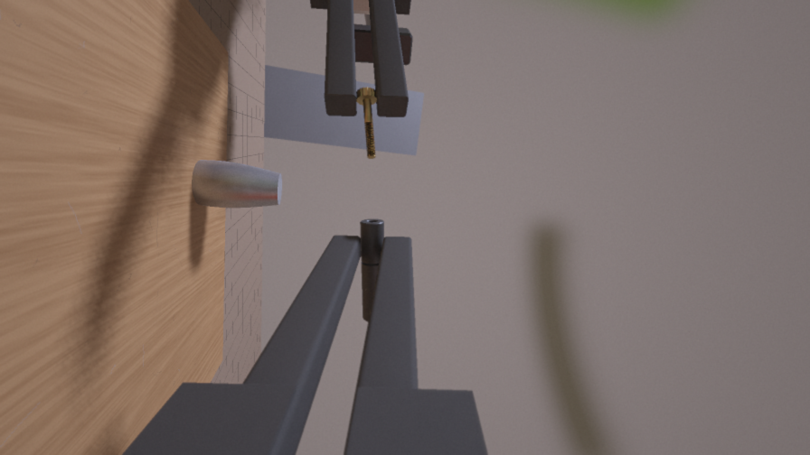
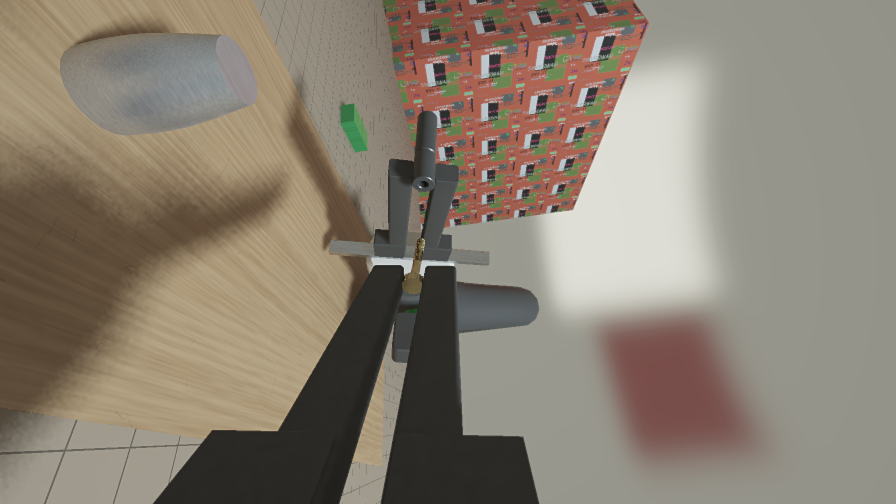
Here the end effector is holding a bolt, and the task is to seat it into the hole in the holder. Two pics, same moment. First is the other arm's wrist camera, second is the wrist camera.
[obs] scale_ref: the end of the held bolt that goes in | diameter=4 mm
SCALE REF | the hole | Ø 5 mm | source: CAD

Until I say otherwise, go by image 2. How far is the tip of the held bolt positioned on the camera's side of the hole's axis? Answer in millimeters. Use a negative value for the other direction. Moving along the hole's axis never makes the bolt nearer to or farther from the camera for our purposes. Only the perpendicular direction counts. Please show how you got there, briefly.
Image 2: tip at [421, 241], hole at [423, 184]
Image 1: tip at [371, 157], hole at [372, 221]
Let g be the gap along the axis, d the offset away from image 2's camera, and s the offset to the right in image 2
s ≈ 0.6 mm
In image 2 it looks 27.0 mm out along the axis: 0.75 g + 0.66 d = 27.0
In image 1 it looks 28.4 mm out along the axis: 0.98 g - 0.2 d - 0.01 s = 28.4
Solving: g = 30.3 mm, d = 6.5 mm
So: -6.5
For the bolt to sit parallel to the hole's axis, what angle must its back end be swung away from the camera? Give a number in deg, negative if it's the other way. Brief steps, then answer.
If it were straight, the bolt would be seen about 58° from end-on
It's seen about 39° from end-on
Its back end leans 58 - 39 = 19° towards the camera, so its tip points away from the camera
So: 19
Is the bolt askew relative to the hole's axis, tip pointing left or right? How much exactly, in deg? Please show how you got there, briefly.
Tip at [421, 241]
30 mm back along its center line: [412, 285]
If it were straight, that would be at [417, 298]
The difference has a component of 5.5 px left
At about 2.33 px/mm, that's 5.5 / 2.33 = 2.4 mm
Its back end leans asin(2.4 / 30) = 5° that way, so its tip points right
So: Right, 5°
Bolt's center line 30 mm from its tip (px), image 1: [366, 94]
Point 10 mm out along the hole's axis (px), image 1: [371, 200]
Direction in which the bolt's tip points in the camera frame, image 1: [0.09, 0.99, -0.11]
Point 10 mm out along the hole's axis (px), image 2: [422, 199]
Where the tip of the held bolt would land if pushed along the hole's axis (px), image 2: [424, 192]
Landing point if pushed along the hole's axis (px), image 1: [372, 223]
